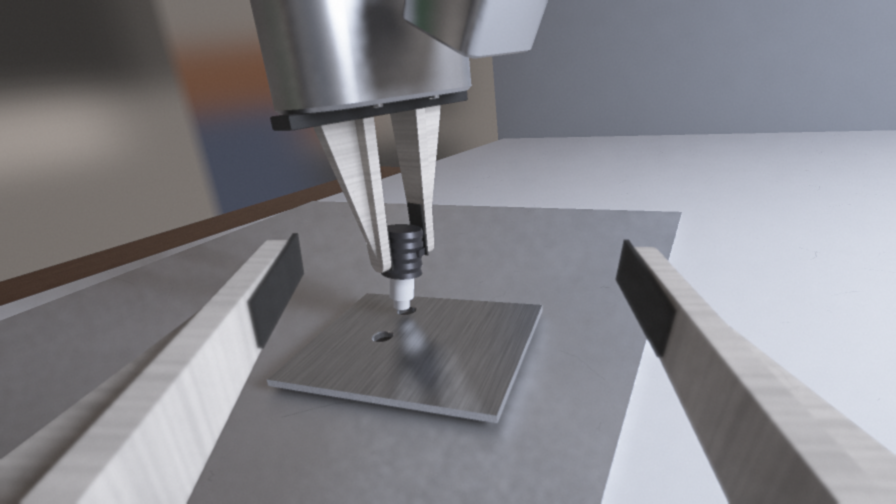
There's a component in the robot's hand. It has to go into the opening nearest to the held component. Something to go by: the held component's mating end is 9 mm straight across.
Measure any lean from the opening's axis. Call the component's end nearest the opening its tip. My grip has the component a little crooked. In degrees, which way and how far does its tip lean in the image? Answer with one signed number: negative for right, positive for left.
9°

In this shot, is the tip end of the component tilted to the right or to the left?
It's tilted to the left.

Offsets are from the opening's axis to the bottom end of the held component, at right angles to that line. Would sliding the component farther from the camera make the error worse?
No

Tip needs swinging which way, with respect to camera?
Away from the camera.

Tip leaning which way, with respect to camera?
Toward the camera.

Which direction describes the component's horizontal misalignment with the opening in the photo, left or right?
Left

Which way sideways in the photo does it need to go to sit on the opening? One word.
right
